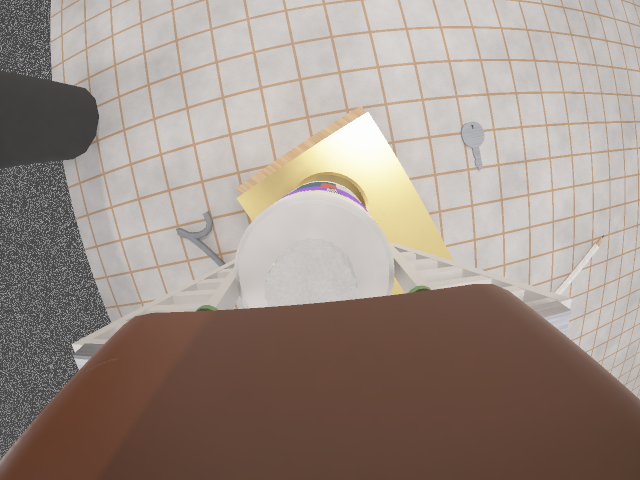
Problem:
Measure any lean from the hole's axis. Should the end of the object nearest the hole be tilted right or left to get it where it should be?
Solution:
left
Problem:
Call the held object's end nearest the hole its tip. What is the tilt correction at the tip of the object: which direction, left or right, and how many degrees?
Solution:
Left, 3°
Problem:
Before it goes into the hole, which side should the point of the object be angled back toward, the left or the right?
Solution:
It should be angled back toward the left.
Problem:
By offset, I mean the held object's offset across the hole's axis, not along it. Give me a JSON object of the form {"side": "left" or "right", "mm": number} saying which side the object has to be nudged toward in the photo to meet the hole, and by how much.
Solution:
{"side": "right", "mm": 5.1}
